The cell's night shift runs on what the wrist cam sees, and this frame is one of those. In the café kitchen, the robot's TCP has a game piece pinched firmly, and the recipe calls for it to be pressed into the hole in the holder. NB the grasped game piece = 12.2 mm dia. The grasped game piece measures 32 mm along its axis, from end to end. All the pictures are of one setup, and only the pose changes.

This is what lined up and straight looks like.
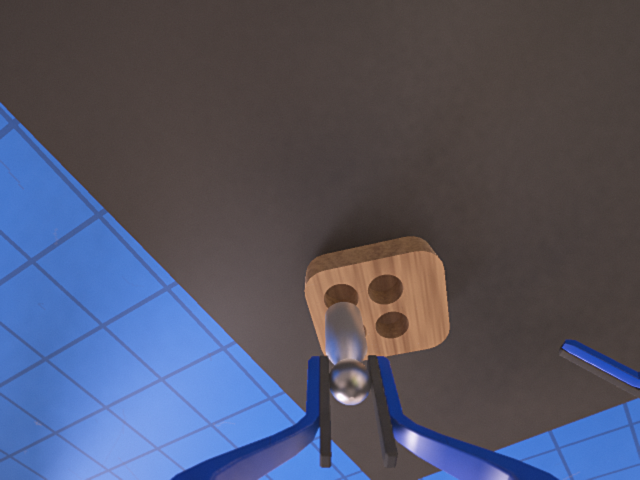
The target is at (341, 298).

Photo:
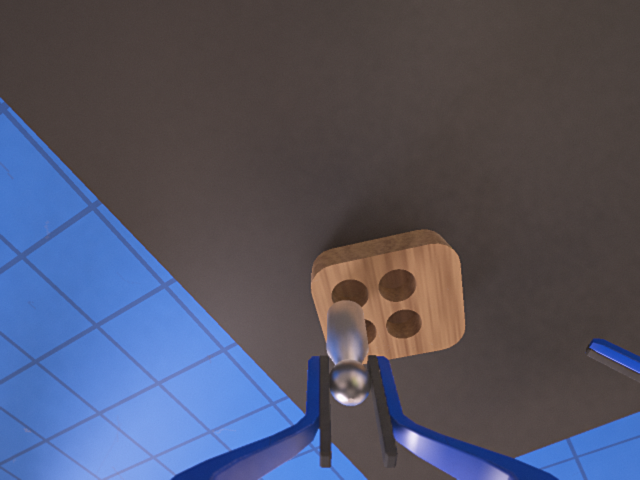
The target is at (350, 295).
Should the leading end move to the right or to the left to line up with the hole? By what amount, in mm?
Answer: 2.4 mm right
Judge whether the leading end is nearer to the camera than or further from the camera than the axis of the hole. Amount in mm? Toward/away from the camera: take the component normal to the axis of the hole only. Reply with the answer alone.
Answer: 4.1 mm further
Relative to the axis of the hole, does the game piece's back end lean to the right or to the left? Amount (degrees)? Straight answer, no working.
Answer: 2 degrees left

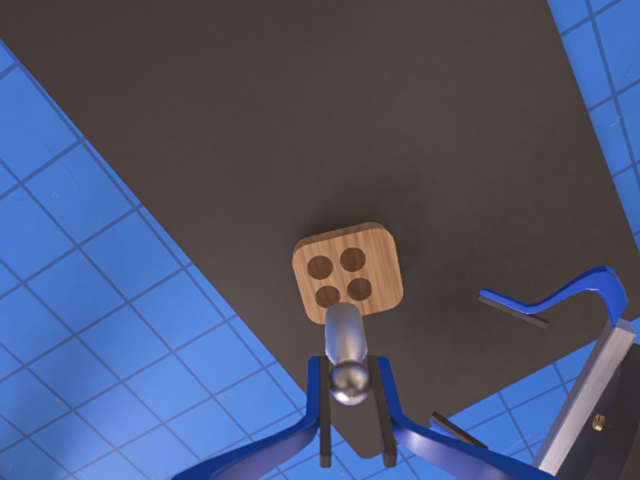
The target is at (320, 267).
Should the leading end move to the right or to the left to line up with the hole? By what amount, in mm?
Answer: 6.0 mm left
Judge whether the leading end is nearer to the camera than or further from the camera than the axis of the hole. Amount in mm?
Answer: 1.4 mm nearer
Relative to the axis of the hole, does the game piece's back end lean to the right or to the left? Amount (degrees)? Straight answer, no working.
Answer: 3 degrees left

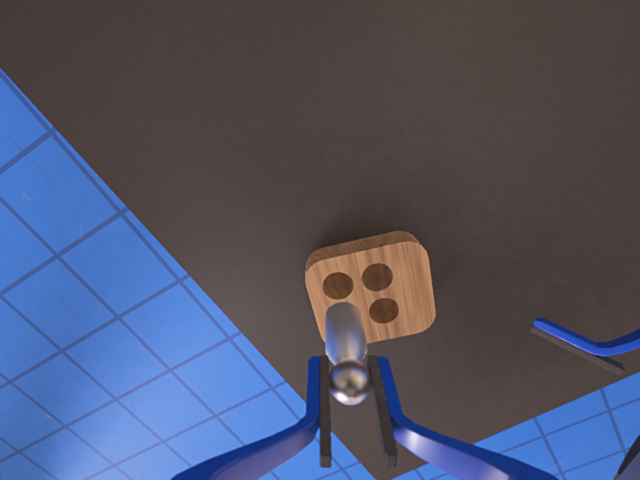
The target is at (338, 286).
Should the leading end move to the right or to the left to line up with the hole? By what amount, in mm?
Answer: 0.3 mm left
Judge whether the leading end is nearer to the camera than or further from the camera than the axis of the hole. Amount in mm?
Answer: 1.9 mm nearer
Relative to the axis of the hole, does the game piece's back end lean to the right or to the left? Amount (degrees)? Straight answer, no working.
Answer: 1 degree left
